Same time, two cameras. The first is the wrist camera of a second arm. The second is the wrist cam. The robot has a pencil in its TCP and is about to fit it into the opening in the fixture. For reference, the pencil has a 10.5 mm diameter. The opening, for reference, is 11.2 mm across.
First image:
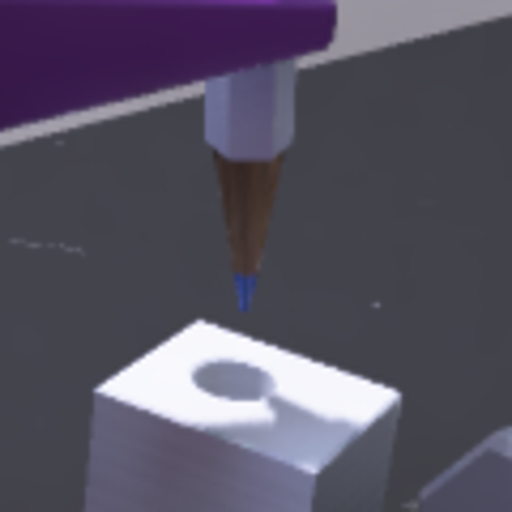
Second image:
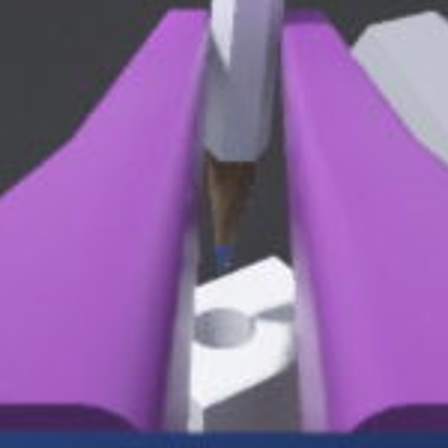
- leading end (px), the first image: (244, 309)
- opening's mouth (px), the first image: (235, 378)
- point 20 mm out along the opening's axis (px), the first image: (253, 238)
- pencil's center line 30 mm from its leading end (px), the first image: (250, 98)
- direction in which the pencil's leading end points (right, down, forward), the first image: [-0.07, 0.82, 0.57]
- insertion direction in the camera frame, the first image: [-0.16, 0.88, 0.44]
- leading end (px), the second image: (222, 270)
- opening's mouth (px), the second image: (222, 325)
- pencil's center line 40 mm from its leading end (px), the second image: (243, 55)
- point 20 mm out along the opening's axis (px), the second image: (222, 214)
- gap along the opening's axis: 10.0 mm
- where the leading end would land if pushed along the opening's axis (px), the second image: (222, 325)
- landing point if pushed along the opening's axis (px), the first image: (235, 378)
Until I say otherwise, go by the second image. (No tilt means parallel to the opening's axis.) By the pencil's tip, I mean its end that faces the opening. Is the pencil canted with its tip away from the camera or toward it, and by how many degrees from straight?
Tip away from the camera, 9°
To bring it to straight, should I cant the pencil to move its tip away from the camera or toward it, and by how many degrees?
Tip toward the camera, 9°
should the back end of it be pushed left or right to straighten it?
left
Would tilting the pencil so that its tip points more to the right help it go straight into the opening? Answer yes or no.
yes
